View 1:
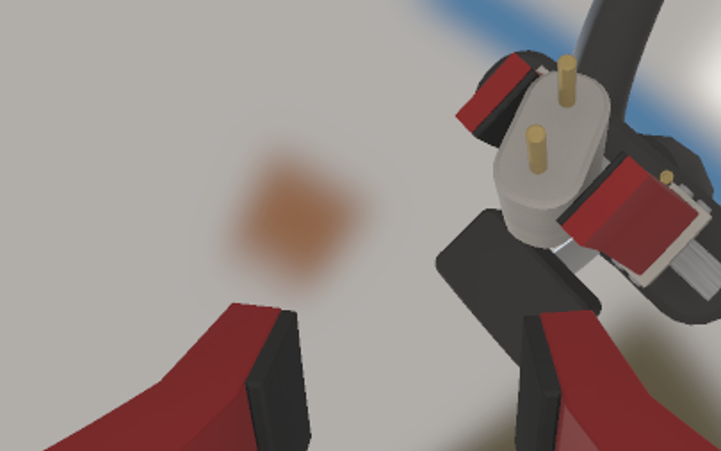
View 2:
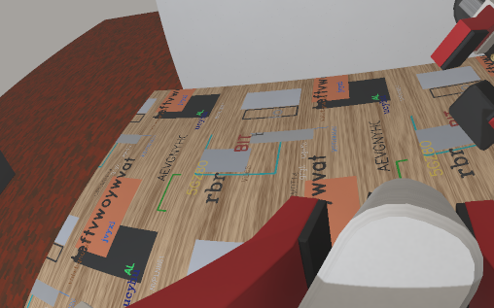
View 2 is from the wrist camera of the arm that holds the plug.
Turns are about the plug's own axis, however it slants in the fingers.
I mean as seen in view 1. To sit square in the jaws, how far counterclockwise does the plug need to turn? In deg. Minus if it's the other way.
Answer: -26
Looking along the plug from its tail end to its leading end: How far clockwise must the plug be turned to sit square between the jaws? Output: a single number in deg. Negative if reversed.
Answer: -26
